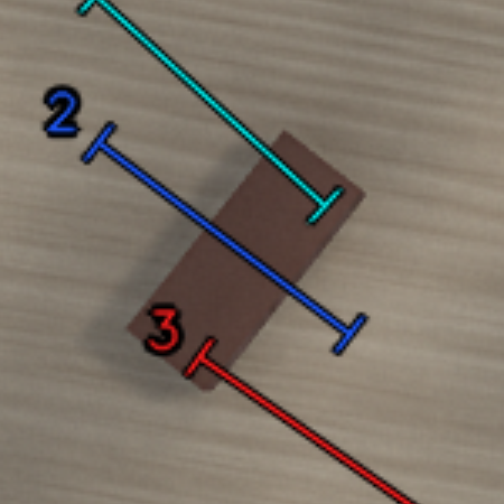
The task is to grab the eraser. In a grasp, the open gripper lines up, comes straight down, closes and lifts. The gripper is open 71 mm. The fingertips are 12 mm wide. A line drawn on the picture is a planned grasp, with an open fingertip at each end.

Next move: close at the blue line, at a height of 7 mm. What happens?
It's held firmly, and lifts cleanly.
